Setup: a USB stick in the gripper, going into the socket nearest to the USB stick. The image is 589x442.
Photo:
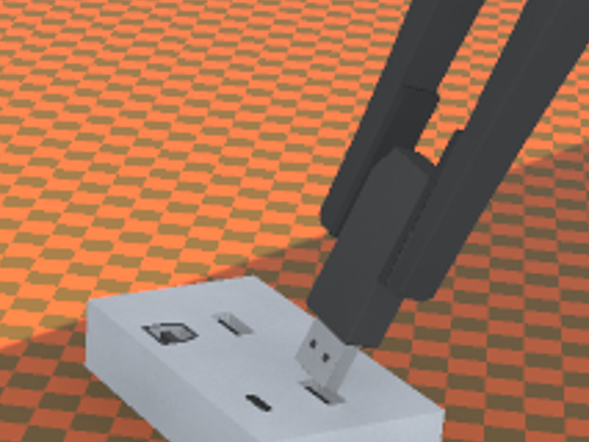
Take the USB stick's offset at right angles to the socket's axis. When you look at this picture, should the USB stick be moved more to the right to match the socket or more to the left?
right
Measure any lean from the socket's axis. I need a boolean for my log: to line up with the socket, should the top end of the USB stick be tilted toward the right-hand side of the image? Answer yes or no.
no
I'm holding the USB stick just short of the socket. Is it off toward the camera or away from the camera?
It's off away from the camera.
